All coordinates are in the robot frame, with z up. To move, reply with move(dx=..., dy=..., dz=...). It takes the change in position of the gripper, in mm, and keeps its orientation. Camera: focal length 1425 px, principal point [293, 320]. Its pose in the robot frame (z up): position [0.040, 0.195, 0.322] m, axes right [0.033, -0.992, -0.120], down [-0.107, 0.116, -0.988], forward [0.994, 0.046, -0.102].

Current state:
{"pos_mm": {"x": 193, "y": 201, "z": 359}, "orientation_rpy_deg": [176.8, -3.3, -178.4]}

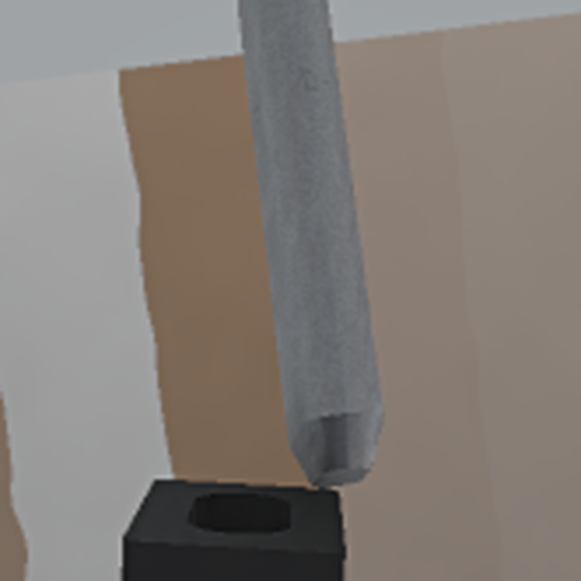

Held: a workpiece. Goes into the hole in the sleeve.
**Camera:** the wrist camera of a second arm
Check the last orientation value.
[176.8, -3.3, -178.4]
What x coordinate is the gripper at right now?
193 mm
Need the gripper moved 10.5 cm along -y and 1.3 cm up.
move(dx=0, dy=-105, dz=13)
